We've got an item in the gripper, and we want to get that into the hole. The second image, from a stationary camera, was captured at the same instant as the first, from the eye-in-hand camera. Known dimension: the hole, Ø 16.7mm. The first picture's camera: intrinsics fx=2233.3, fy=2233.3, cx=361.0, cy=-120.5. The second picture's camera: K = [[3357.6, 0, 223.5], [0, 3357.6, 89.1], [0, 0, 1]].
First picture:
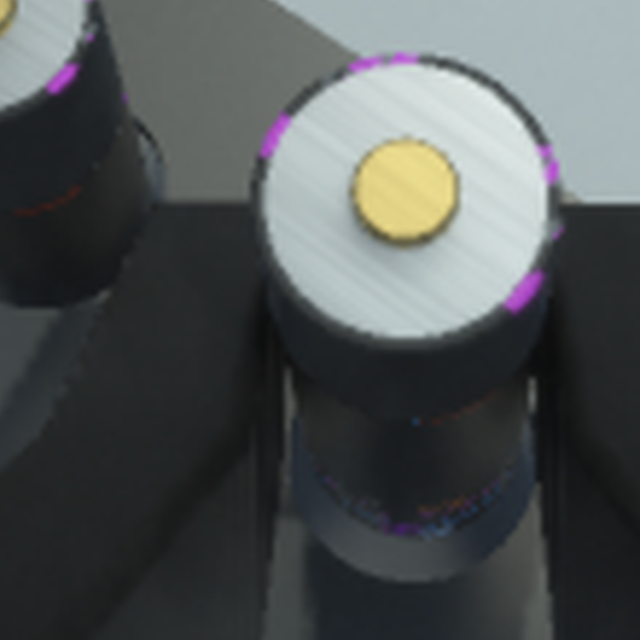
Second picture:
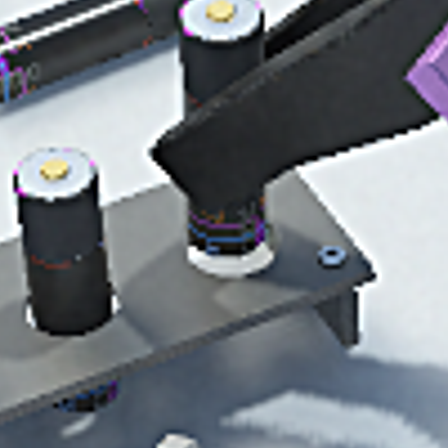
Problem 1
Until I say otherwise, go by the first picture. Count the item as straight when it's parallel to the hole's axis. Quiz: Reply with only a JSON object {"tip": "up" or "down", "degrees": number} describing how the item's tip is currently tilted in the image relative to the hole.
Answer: {"tip": "up", "degrees": 3}
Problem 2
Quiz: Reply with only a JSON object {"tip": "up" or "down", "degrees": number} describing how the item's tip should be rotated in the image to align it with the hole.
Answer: {"tip": "down", "degrees": 3}
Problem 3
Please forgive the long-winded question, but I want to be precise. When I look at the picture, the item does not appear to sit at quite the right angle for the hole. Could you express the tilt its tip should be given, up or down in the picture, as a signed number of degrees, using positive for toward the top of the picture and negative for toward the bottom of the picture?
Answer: -3°
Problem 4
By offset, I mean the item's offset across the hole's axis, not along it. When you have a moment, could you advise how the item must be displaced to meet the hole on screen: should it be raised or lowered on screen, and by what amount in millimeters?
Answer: Lowered, 1 mm
